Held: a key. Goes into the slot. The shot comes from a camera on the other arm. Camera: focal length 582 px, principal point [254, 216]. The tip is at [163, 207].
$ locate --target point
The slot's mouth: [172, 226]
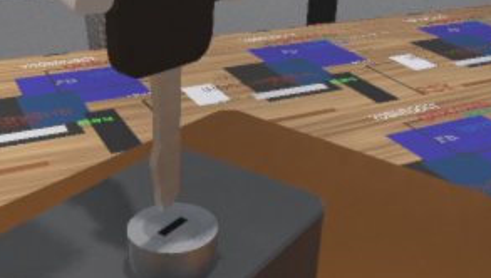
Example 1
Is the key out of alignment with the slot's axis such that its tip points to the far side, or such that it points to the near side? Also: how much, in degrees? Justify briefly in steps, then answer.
Tip at [163, 207]
30 mm back along its center line: [164, 83]
If it were straight, that would be at [156, 84]
The difference has a component of 1.0 px to the far side
At about 1.7 px/mm, that's 1.0 / 1.7 = 0.6 mm
Its back end leans asin(0.6 / 30) = 1° that way, so its tip points to the near side
=> 1° to the near side

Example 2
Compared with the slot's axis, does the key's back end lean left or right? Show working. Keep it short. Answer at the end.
Tip at [163, 207]
30 mm back along its center line: [164, 83]
If it were straight, that would be at [156, 84]
The difference has a component of 7.9 px right
At about 4.89 px/mm, that's 7.9 / 4.89 = 1.6 mm
Its back end leans asin(1.6 / 30) = 3° that way, so its tip points left
=> right

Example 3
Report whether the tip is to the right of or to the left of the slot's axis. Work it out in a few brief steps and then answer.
Tip at [163, 207], slot at [172, 226]
Gap along the axis ≈ 6.7 mm
Pushed straight in, it lands at [165, 231]
Its miss has a component of 8.0 px left
Scale that way ≈ 4.18 px/mm
Offset = 8.0 / 4.18 = 1.9 mm
=> left
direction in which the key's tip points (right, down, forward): [-0.08, 0.85, 0.52]
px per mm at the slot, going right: 4.1
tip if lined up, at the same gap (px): [171, 203]
